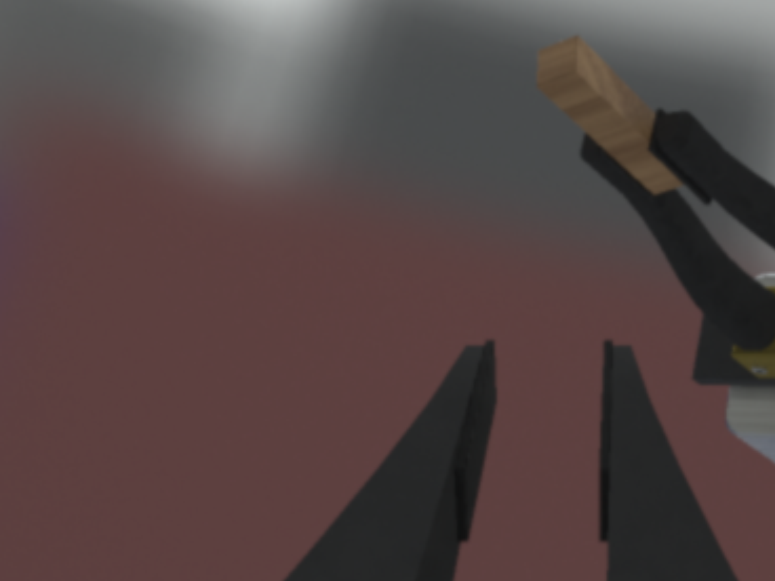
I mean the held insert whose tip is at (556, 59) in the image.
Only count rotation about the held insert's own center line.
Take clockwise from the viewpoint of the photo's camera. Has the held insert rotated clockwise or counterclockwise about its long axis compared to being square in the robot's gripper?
Counterclockwise

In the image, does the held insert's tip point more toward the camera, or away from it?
Toward
